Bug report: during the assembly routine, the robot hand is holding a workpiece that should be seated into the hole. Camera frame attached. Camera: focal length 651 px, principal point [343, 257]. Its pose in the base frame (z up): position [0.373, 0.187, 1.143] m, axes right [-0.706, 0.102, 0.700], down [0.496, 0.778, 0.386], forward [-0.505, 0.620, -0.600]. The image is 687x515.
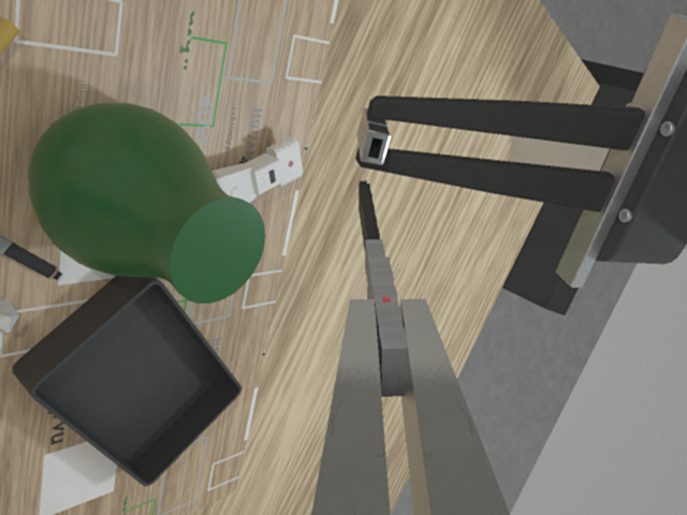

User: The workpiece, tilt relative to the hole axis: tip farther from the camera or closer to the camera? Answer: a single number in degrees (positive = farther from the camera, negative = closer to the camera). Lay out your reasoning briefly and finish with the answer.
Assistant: If it were straight, the workpiece would be seen about 24° from end-on
It's seen about 25° from end-on
Its rear end leans 25 - 24 = 1° farther from the camera, so its tip points closer to the camera
Answer: -1
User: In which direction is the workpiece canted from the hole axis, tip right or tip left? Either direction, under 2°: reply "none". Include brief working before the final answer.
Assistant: Tip at [362, 187]
50 mm back along its center line: [377, 277]
If it were straight, that would be at [375, 274]
The difference has a component of 1.2 px right
At about 4.33 px/mm, that's 1.2 / 4.33 = 0.3 mm
Its rear end leans asin(0.3 / 50) = 0° that way
Answer: none
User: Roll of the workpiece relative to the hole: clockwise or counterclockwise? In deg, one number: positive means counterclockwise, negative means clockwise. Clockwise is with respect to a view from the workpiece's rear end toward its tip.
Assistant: 13
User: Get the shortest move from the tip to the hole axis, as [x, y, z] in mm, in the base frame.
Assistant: [-4.8, -11.0, 2.0]
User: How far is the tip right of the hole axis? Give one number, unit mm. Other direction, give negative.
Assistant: -5.9
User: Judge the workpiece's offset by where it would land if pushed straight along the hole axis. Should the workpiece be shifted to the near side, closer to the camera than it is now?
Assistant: Yes
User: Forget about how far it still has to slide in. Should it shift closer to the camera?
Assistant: Yes
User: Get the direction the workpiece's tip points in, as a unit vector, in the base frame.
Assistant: [-0.65, 0.14, -0.74]
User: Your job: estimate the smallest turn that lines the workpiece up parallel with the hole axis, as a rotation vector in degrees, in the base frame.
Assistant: [1, 0, -1]
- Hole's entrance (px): [375, 148]
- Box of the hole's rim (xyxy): [367, 137, 383, 158]
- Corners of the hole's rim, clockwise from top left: [372, 137], [383, 139], [378, 158], [367, 156]
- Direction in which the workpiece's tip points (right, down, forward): [-0.04, -0.51, 0.86]
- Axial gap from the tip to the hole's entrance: 2.1 mm
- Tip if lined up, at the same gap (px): [376, 150]
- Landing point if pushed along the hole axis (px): [362, 185]
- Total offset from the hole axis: 12.2 mm
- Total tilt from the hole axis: 1°
